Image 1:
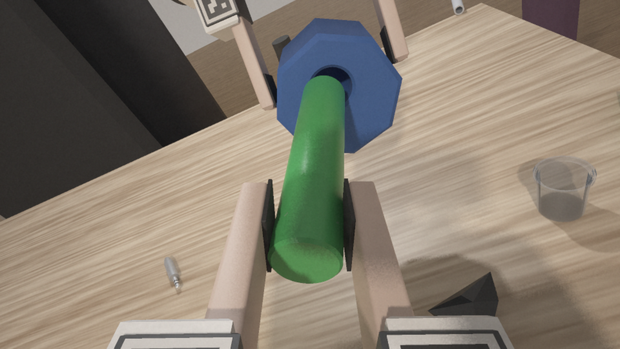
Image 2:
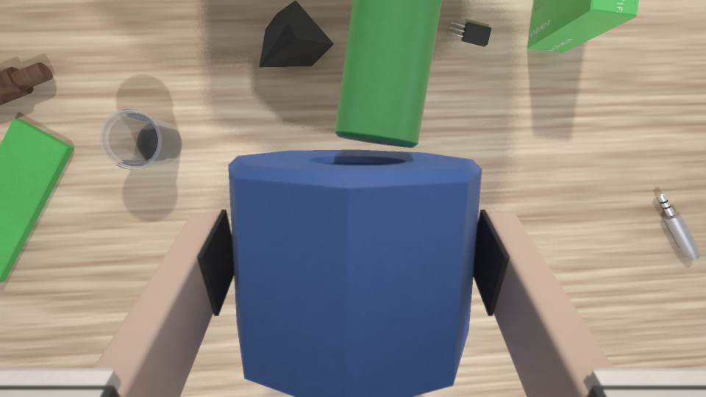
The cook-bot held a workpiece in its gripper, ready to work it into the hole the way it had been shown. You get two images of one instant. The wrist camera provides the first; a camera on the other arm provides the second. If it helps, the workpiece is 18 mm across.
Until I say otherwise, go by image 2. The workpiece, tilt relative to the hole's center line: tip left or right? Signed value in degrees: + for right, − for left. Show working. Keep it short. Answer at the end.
Tip at [375, 142]
20 mm back along its center line: [390, 46]
If it were straight, that would be at [377, 42]
The difference has a component of 12.6 px right
At about 4.87 px/mm, that's 12.6 / 4.87 = 2.6 mm
Its tail end leans asin(2.6 / 20) = 7° that way, so its tip points left
Answer: -7

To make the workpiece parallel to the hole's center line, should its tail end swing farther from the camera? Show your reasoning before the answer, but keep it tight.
If it were straight, the workpiece would be seen about 87° from end-on
It's seen about 93° from end-on
Its tail end leans 93 - 87 = 6° farther from the camera, so its tip points closer to the camera
Answer: no
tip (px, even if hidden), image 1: [323, 94]
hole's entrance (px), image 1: [331, 89]
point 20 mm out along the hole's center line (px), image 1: [335, 106]
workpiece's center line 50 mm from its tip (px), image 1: [315, 167]
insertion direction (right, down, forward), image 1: [-0.01, -0.55, 0.84]
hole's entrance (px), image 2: [357, 160]
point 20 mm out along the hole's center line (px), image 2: [358, 63]
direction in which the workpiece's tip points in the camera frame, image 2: [-0.15, 0.98, 0.11]
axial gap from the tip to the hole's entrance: 3.9 mm
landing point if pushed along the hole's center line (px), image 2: [375, 160]
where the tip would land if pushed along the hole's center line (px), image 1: [323, 91]
